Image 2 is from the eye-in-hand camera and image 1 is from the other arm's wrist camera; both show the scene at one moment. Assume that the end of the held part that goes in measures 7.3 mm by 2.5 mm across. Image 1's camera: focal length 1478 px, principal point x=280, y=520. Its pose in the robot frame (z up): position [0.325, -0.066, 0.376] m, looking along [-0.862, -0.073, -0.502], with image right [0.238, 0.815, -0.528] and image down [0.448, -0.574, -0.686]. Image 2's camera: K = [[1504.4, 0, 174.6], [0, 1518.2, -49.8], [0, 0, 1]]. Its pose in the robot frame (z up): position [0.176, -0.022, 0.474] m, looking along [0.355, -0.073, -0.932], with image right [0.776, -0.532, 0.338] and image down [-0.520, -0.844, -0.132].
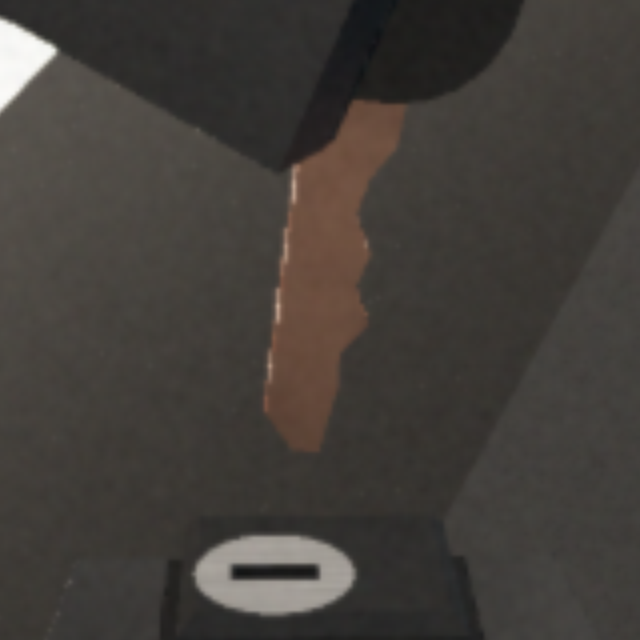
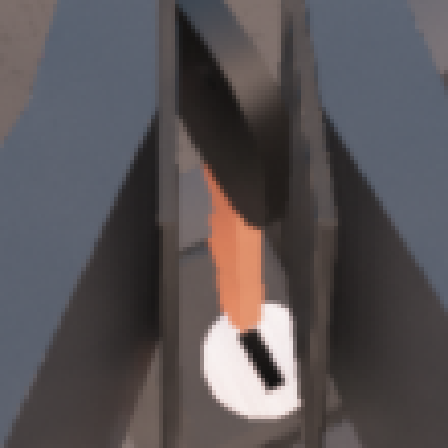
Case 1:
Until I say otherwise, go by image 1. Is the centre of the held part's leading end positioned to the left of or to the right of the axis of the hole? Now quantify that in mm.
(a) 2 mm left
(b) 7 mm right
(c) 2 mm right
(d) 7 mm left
c

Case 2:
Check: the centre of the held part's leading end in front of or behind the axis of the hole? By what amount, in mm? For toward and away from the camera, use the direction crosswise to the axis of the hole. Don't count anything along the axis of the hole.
2 mm behind

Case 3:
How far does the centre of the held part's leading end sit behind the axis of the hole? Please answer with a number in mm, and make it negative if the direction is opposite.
2

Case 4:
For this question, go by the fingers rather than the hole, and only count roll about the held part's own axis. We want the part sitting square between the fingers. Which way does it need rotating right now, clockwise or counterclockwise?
It needs rotating clockwise, by 26°.

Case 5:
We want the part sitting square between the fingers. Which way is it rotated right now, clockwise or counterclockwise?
Right now it's rotated counterclockwise, by 26°.

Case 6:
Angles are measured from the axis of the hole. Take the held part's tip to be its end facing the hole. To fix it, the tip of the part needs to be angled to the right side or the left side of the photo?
It needs to be angled to the right side.

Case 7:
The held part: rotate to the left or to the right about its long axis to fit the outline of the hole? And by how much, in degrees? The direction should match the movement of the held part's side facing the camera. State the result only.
1 deg left

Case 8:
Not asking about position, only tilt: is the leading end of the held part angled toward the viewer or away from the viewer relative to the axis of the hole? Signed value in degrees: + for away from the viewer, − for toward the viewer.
0
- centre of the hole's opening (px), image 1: x=274, y=572
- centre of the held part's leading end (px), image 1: x=304, y=444
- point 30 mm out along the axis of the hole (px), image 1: x=273, y=220
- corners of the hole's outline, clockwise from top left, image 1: x=229, y=565, x=318, y=564, x=320, y=580, x=229, y=581
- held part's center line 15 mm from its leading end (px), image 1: x=330, y=268
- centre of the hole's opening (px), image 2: x=261, y=359
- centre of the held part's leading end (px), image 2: x=236, y=313
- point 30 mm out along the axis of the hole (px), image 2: x=274, y=251
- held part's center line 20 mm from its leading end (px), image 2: x=231, y=214
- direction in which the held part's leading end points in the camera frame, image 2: [0.06, 0.66, 0.75]
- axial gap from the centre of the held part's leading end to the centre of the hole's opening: 11 mm
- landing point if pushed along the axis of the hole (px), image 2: x=234, y=348
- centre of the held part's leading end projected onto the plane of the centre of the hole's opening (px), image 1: x=303, y=559

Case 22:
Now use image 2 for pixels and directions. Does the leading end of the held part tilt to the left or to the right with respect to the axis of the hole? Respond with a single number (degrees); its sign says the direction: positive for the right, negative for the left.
4

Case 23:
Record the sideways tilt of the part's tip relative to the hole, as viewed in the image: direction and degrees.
Right, 4°
